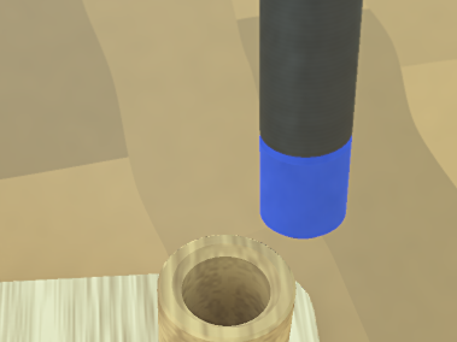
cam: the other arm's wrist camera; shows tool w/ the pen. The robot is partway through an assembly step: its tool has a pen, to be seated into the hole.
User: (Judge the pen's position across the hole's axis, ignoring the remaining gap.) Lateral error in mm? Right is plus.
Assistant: 8 mm
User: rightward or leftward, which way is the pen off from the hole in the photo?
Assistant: rightward
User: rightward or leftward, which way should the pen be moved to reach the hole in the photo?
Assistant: leftward
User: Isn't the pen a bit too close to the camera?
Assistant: No
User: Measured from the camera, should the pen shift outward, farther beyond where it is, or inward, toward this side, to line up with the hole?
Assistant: Inward
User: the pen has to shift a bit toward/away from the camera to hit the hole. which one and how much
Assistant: toward, 6 mm
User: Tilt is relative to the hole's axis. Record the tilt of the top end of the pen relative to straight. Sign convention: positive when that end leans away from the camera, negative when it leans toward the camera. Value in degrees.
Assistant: 6.2°
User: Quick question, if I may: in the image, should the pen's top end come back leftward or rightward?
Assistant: It should come back 4.1° rightward.
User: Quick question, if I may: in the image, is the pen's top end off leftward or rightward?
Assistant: It is off 4.1° leftward.
